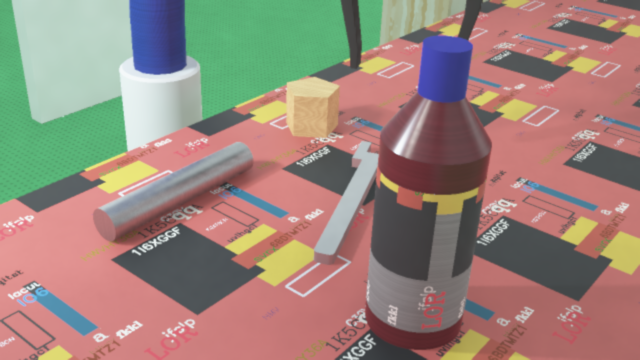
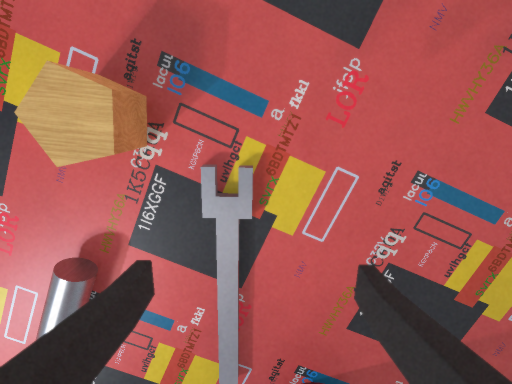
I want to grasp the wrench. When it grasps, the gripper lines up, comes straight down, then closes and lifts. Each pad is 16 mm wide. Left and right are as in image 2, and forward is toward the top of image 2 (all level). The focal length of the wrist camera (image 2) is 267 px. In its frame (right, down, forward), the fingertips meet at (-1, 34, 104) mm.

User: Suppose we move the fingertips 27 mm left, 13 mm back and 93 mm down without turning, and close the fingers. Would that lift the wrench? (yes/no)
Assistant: yes

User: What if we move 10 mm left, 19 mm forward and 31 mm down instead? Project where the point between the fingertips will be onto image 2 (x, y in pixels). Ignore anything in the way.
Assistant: (234, 208)

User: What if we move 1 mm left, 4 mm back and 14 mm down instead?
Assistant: (252, 269)

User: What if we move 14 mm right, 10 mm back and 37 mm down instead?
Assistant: (280, 256)

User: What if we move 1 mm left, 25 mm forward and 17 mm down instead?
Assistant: (251, 204)
